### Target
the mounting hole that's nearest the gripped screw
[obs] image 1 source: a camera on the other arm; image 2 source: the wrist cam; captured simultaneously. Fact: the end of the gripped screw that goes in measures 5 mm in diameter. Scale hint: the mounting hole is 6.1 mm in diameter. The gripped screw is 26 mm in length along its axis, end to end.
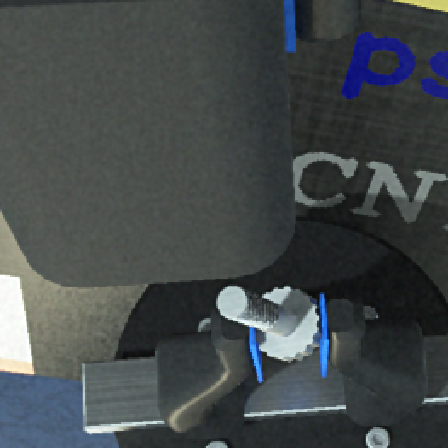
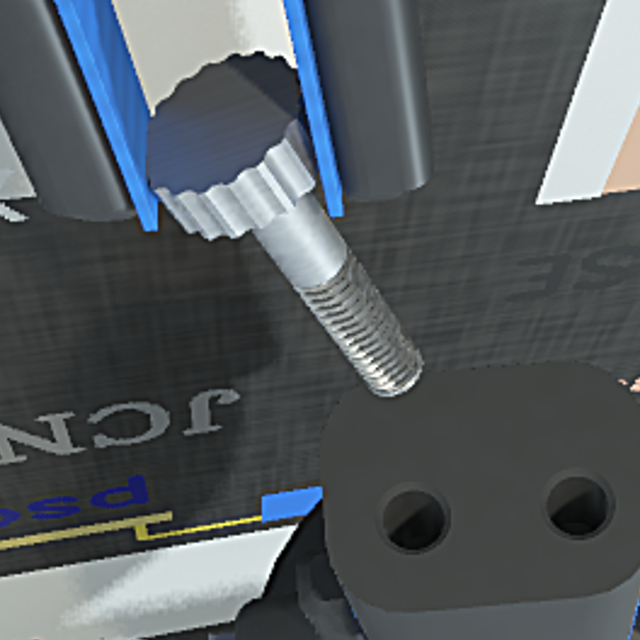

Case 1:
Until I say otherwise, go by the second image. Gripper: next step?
Tilt the gripped screw's back end 16° right and 20° to the near side, pivoting on its tip. Move the gripped screw 2 mm left and 3 mm to the near side. Then guide it straight in.
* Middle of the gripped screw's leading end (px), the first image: [232, 301]
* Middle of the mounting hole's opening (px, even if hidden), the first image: [222, 209]
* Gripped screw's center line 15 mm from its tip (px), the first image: [268, 316]
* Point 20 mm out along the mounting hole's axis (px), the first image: [236, 291]
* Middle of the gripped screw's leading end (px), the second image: [395, 371]
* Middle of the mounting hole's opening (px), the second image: [413, 517]
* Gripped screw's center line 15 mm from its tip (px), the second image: [302, 240]
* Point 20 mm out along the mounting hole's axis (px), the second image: [392, 443]
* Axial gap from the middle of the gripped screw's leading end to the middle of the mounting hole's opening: 28 mm
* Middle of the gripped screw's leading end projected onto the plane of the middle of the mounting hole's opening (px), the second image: [423, 489]
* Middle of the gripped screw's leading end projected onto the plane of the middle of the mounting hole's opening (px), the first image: [211, 190]
